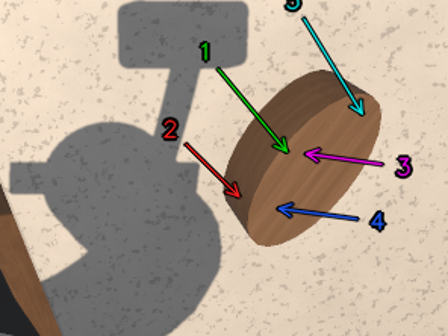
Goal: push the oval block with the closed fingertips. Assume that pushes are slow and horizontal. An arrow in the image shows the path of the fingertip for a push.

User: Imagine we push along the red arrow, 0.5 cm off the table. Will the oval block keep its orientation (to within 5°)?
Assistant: No
